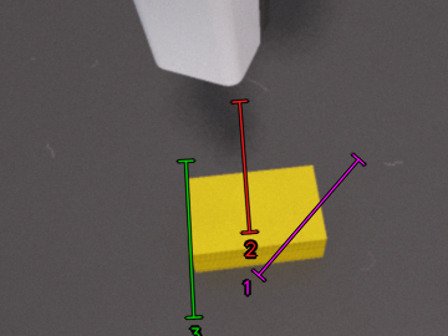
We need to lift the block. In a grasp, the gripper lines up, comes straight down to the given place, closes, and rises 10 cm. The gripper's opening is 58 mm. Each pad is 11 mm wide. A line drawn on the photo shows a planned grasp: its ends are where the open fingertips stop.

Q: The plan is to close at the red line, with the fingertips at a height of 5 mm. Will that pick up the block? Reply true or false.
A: false
